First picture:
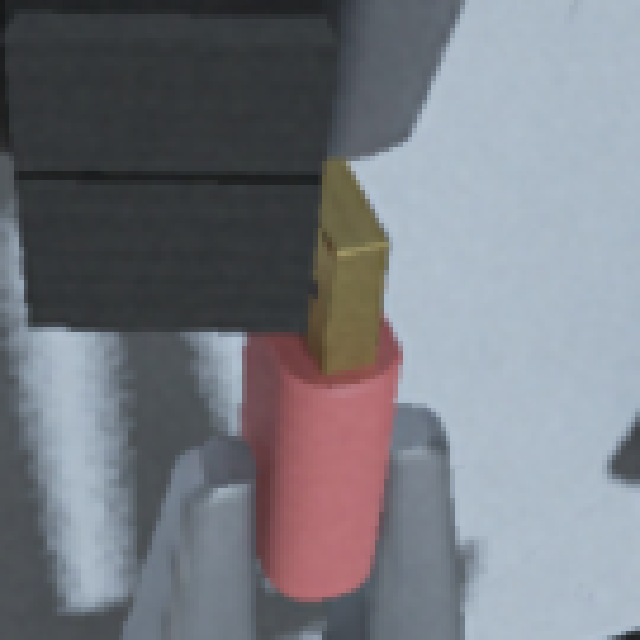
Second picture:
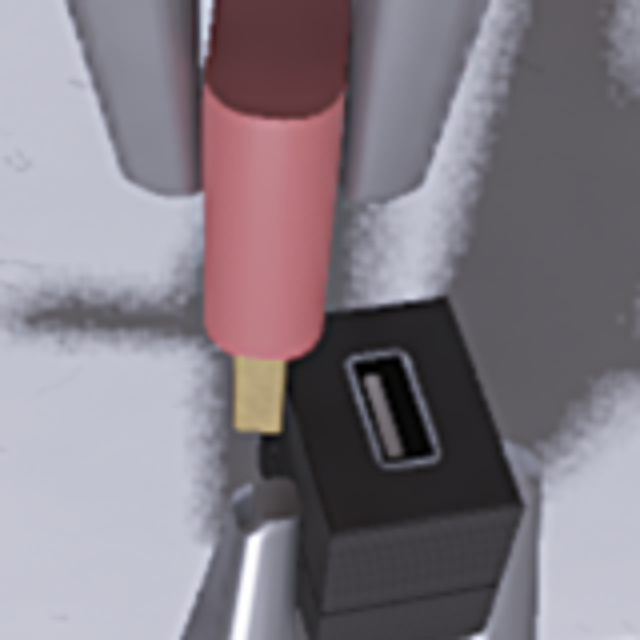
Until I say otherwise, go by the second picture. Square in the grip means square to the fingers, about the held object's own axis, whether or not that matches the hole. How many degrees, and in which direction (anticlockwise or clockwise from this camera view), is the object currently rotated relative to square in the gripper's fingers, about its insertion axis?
3°, clockwise

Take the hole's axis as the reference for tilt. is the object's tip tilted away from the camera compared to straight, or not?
yes

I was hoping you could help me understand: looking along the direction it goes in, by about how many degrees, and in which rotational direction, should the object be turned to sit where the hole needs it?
17° counterclockwise

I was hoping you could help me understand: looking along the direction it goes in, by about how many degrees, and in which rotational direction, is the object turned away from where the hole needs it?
17° clockwise

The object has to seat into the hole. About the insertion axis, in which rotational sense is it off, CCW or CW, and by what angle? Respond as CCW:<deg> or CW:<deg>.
CW:17

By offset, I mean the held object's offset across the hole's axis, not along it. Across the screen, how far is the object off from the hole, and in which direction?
13 mm to the left
